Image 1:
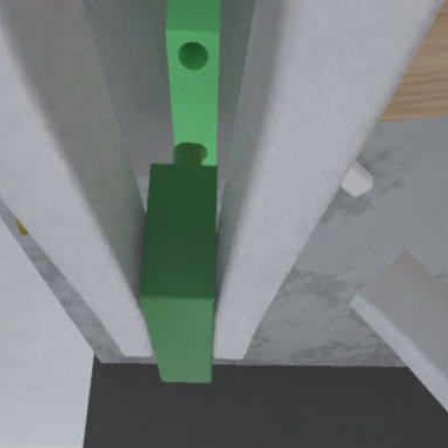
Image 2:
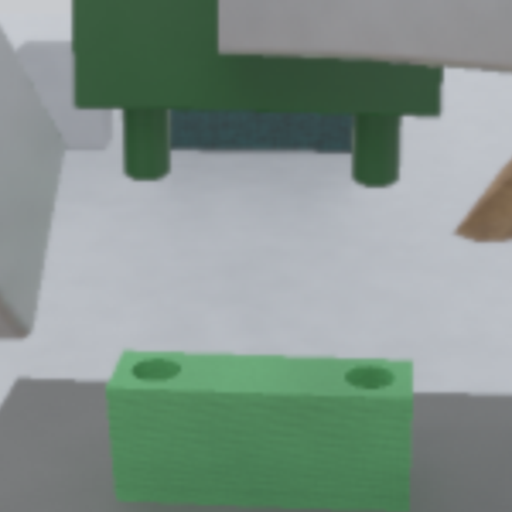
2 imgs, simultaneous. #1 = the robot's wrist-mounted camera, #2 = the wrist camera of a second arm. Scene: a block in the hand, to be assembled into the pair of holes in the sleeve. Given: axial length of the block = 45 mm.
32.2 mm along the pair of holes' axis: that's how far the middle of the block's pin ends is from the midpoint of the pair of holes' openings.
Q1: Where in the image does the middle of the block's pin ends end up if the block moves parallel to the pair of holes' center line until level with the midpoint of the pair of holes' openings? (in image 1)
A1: (194, 109)
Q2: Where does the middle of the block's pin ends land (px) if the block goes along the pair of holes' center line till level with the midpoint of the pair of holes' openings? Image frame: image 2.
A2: (262, 373)
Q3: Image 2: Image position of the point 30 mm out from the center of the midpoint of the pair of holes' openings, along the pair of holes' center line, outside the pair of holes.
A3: (260, 192)
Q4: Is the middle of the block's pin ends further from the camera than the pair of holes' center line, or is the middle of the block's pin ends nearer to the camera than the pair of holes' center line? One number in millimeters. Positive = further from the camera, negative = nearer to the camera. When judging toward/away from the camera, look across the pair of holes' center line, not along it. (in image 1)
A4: 0.0
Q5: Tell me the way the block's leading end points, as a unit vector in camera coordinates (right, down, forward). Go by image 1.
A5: [0.02, -0.93, 0.36]
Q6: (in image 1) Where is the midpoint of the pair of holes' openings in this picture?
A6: (194, 109)
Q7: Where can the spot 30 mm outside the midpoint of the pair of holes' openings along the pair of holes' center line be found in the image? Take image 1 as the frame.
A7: (190, 191)
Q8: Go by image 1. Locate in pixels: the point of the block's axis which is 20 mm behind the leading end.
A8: (187, 261)
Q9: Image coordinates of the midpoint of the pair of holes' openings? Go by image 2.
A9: (262, 373)
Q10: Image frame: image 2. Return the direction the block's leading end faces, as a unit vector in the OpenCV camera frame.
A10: [-0.07, 0.91, 0.41]
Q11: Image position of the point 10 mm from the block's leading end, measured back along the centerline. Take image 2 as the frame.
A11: (260, 112)
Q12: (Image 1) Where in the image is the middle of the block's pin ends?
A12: (190, 198)
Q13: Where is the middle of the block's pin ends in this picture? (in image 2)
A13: (260, 178)
